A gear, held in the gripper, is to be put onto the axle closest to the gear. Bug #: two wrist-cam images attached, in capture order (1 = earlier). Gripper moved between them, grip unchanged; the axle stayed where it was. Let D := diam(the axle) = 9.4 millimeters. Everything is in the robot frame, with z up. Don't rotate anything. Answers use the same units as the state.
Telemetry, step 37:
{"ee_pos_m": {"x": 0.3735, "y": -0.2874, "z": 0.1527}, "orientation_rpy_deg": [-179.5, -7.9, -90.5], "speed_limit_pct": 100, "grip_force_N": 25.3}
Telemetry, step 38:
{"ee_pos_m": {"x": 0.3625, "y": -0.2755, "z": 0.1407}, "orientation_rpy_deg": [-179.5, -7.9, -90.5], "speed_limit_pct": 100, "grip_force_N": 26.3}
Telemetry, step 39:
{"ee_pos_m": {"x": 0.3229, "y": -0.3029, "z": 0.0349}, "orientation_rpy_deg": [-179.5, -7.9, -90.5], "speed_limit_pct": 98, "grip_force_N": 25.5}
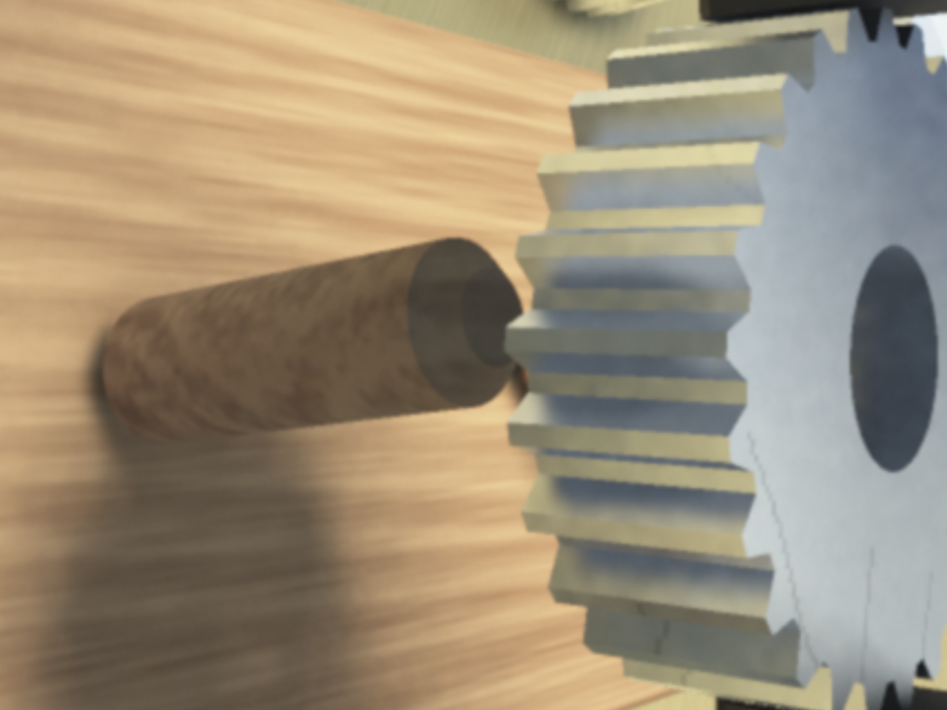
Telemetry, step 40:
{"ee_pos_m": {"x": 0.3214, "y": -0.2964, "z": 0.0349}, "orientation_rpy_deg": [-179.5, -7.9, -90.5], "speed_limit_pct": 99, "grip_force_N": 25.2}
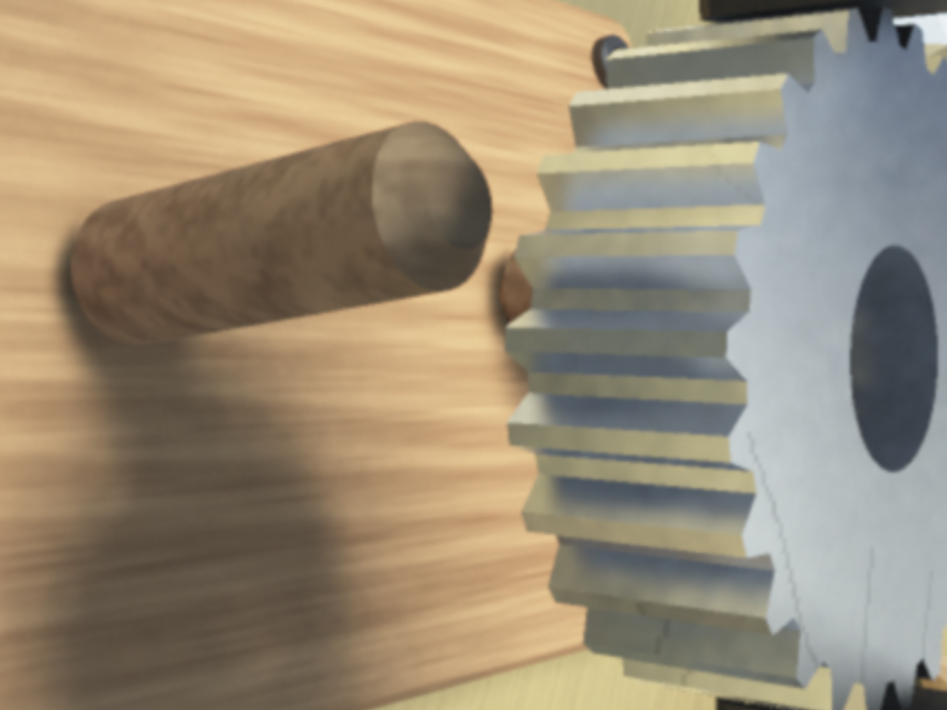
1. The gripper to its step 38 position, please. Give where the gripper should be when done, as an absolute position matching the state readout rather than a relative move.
{"x": 0.3625, "y": -0.2755, "z": 0.1407}
